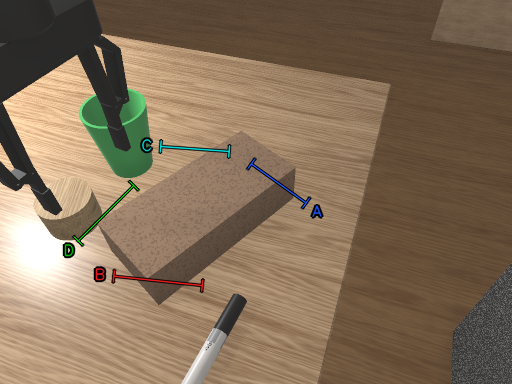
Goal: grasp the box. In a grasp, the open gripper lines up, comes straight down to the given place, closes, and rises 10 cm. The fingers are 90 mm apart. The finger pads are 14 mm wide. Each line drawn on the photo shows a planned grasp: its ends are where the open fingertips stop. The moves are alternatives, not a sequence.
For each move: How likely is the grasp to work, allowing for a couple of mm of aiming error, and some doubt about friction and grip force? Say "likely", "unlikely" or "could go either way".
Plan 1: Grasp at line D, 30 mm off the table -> unlikely
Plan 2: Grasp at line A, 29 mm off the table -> unlikely
